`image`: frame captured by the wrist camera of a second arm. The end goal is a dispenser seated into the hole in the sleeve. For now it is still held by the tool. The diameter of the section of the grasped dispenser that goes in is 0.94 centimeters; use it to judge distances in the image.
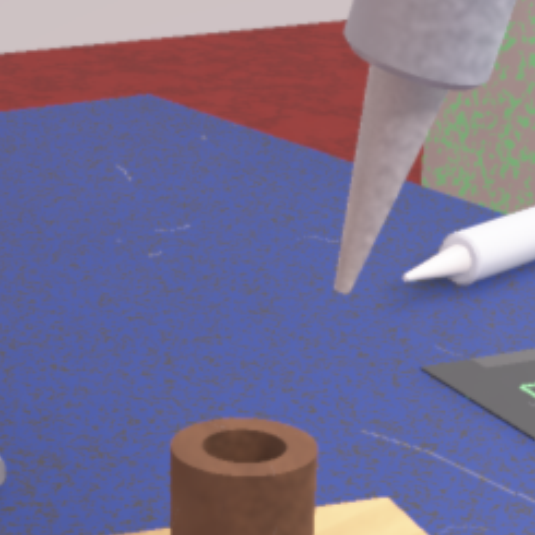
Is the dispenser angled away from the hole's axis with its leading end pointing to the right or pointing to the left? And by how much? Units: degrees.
13° left
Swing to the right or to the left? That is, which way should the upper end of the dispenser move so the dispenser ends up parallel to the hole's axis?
Left
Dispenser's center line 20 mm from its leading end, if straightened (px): [351, 116]
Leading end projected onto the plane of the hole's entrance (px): [332, 461]
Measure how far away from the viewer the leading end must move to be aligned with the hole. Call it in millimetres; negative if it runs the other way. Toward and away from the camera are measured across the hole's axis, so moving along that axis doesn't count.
4
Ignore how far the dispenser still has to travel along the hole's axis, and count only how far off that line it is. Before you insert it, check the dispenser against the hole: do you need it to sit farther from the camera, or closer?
Farther
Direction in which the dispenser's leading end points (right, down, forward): [-0.28, 0.81, 0.52]
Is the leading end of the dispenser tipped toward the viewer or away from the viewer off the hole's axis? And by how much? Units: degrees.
5° away
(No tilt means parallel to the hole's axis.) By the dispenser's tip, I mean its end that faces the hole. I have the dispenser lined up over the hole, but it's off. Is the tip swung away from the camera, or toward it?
Away from the camera.
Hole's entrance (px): [244, 445]
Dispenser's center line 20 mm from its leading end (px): [393, 128]
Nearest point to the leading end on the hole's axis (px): [249, 275]
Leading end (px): [341, 289]
